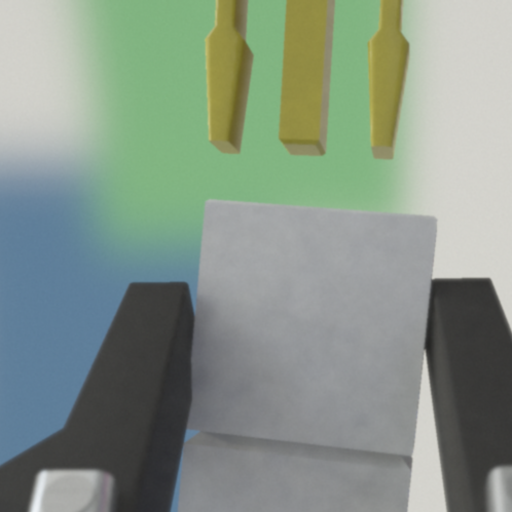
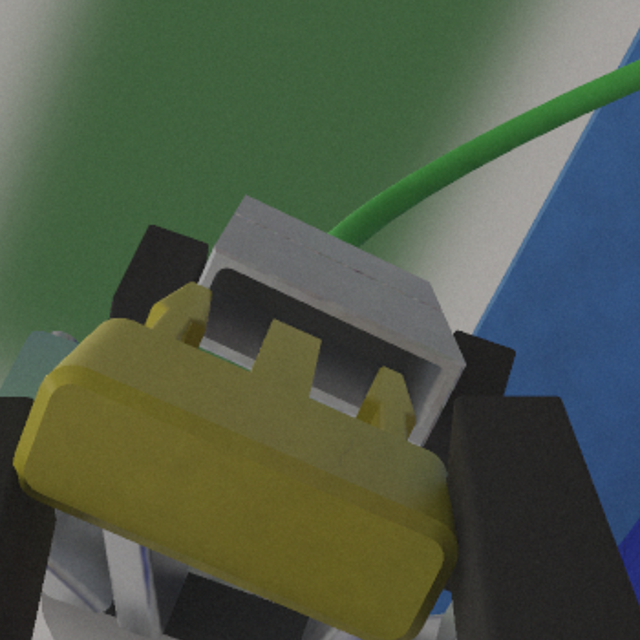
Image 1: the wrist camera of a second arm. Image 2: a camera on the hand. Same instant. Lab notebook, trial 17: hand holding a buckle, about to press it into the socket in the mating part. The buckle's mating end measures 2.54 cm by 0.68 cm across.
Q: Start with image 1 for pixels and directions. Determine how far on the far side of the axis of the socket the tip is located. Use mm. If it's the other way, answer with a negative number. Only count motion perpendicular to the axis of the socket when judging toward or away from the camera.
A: -0.2

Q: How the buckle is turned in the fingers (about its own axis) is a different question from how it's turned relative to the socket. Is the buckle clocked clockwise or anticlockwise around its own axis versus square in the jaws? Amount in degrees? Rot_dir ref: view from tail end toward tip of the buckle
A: 23.6 degrees clockwise

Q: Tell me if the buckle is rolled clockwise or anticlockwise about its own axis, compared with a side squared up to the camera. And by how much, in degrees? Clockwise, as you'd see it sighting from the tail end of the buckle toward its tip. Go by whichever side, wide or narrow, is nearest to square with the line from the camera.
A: 9.5 degrees clockwise

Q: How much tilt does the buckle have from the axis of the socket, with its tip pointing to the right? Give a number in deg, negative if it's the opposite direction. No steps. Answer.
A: 2.1

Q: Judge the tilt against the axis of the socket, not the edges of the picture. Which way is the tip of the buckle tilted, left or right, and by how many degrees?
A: Right, 2.1 degrees

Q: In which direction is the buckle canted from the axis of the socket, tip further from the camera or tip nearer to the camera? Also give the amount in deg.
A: 0.6 degrees further

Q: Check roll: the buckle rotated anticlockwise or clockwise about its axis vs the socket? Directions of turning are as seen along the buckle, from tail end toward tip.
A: Anticlockwise
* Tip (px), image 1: x=302, y=150
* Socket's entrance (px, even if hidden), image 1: x=325, y=214
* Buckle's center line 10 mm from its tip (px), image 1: x=307, y=70
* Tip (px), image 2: x=283, y=359
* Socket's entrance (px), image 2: x=320, y=350
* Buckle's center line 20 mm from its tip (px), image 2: x=266, y=412
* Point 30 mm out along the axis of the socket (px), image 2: x=318, y=428
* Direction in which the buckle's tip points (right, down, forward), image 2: [0.08, -0.34, 0.94]
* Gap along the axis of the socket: 7.7 mm
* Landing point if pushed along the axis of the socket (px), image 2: x=286, y=343
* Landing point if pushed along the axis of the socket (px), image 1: x=297, y=211

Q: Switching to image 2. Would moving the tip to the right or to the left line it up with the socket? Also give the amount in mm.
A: 3.5 mm right
